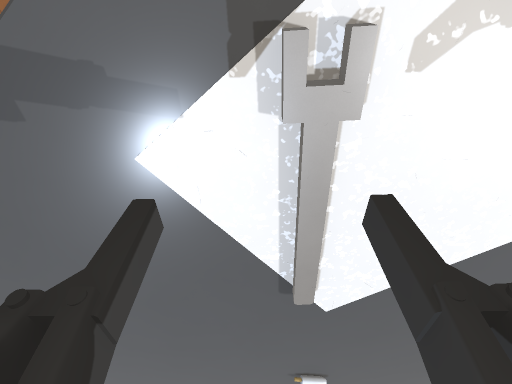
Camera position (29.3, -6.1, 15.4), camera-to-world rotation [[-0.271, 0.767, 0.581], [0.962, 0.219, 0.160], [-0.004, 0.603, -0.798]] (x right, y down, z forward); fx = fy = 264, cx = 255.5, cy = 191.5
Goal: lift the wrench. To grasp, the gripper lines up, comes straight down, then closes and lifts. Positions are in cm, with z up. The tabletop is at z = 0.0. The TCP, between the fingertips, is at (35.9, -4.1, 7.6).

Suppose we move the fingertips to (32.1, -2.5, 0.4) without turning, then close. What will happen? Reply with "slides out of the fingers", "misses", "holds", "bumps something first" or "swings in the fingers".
swings in the fingers
